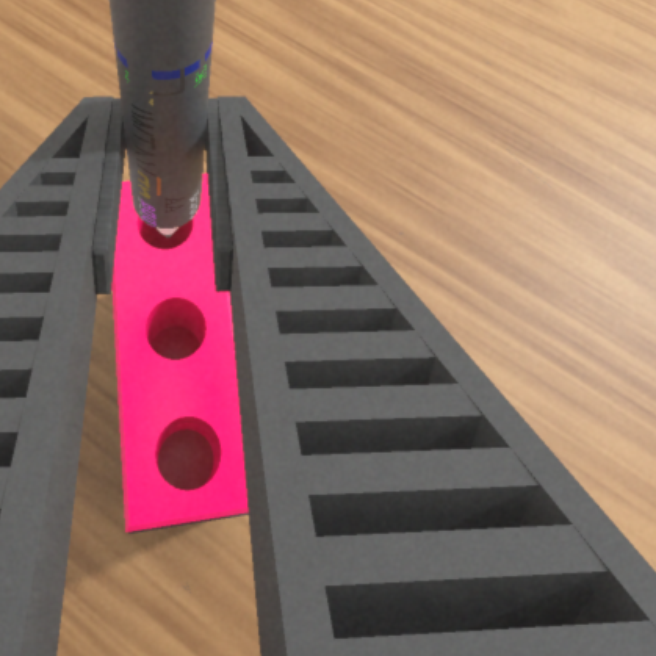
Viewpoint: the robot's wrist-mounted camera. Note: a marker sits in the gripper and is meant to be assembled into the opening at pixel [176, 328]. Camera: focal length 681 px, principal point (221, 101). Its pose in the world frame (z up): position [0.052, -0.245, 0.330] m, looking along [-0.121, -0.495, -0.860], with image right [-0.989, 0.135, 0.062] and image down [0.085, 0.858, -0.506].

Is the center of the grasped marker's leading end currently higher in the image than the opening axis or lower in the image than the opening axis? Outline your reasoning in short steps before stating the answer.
Leading end at (167, 234), opening at (176, 328)
Gap along the axis ≈ 29.2 mm
Pushed straight in, it lands at (168, 272)
Its miss has a component of 55.3 px toward the top of the picture
Scale that way ≈ 3.98 px/mm
Offset = 55.3 / 3.98 = 13.9 mm
=> higher
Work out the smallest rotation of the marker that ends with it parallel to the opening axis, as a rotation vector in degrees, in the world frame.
[-4, 0, 0]
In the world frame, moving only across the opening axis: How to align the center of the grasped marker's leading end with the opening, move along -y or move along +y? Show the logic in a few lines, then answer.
Move right ≈ 2.4 mm, along [-0.99, 0.13, 0.00]
Move toward the bottom of the picture ≈ 13.9 mm, along [0.13, 0.99, 0.00]
y: 2.4 × 0.13 + 13.9 × 0.99 = 14.1 mm
=> +y
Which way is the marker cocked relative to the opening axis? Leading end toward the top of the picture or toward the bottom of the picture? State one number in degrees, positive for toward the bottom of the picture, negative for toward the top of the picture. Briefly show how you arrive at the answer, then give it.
Leading end at (167, 234)
50 mm back along its center line: (165, 111)
If it were straight, that would be at (165, 128)
The difference has a component of 16.8 px toward the top of the picture
At about 5.49 px/mm, that's 16.8 / 5.49 = 3.1 mm
Its top leans asin(3.1 / 50) = 4° that way, so its leading end points toward the bottom of the picture
=> 4
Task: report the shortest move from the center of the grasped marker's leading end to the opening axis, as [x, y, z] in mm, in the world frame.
[-0.5, 14.1, 0.0]
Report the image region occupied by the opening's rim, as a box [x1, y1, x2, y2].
[145, 297, 206, 360]
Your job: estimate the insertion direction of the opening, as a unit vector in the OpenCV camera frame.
[-0.06, 0.51, 0.86]
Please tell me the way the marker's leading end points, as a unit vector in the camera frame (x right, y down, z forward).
[-0.06, 0.56, 0.83]
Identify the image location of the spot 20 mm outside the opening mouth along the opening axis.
(176, 308)
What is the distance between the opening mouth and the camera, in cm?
17.9 cm
